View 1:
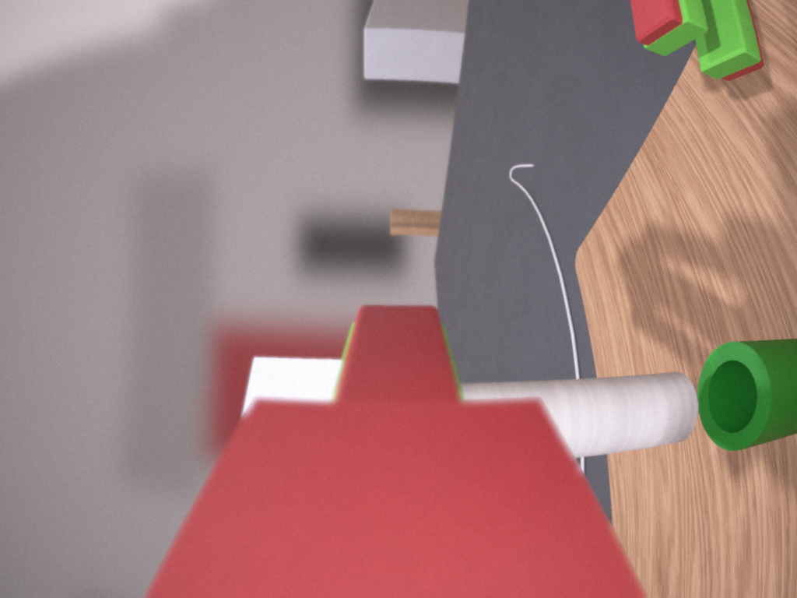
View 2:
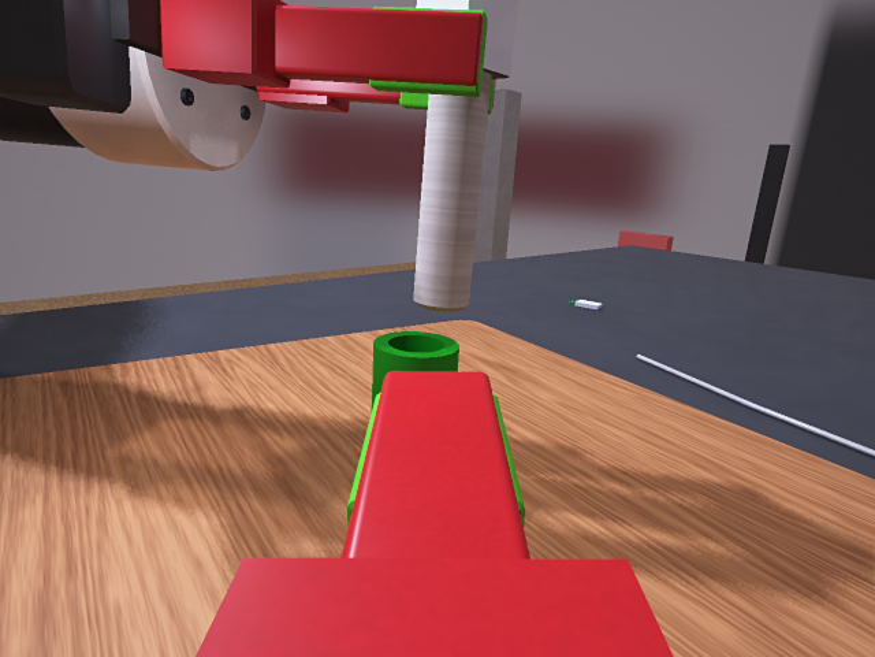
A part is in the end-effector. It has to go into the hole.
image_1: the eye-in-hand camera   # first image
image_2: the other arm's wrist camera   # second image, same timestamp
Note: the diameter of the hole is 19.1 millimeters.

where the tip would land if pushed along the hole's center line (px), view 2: (438, 341)
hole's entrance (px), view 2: (416, 343)
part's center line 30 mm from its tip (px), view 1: (585, 417)
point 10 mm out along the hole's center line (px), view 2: (418, 314)
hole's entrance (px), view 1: (731, 396)
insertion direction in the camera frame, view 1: [1.00, 0.03, 0.03]
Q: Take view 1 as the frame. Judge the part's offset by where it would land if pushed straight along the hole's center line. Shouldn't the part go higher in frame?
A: Yes
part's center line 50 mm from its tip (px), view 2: (454, 151)
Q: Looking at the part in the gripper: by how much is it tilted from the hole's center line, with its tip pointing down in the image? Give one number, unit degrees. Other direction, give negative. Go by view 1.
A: -1
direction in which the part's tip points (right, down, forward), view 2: [-0.08, 0.96, 0.25]
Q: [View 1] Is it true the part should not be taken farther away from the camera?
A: Yes
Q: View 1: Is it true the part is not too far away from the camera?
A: No
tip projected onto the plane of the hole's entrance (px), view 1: (711, 402)
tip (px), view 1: (681, 406)
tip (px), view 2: (440, 307)
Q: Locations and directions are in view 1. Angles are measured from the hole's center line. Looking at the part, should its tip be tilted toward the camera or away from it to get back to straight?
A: away
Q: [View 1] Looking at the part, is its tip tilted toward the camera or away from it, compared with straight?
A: toward
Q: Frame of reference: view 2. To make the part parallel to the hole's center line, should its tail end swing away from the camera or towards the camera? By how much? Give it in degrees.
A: towards, 1°
